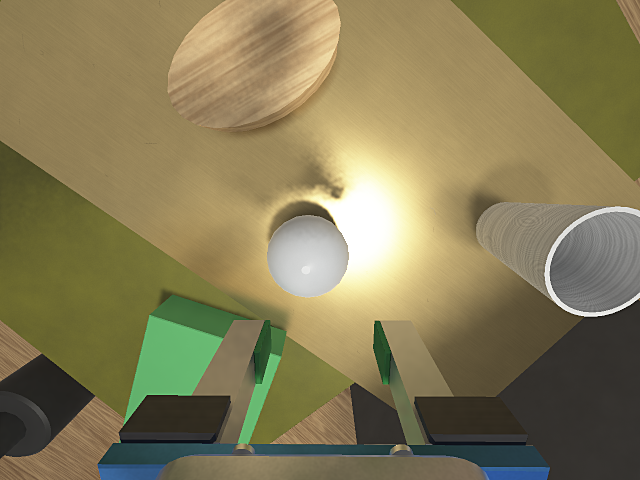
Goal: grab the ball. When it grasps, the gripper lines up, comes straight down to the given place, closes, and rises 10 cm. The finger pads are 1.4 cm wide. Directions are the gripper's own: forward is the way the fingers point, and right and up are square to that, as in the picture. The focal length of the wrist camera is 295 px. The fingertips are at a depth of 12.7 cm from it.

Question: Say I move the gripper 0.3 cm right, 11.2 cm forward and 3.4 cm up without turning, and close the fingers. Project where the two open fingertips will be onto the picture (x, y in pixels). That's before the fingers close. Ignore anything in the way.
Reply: [297, 213] and [355, 213]

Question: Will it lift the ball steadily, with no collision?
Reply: No

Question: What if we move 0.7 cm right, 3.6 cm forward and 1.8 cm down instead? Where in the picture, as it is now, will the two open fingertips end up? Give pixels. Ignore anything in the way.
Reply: [295, 327] and [373, 327]

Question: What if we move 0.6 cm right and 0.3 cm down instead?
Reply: [284, 340] and [386, 341]
